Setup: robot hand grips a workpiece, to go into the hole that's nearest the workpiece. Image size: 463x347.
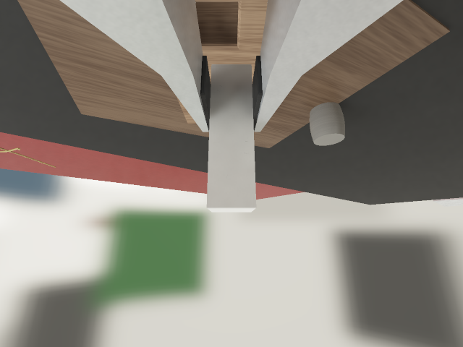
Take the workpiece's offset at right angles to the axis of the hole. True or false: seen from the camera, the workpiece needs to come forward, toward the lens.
True
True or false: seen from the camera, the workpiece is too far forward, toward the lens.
False
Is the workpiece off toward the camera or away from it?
away
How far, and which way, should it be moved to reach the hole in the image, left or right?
8.9 mm left
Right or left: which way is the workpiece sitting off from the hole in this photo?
right
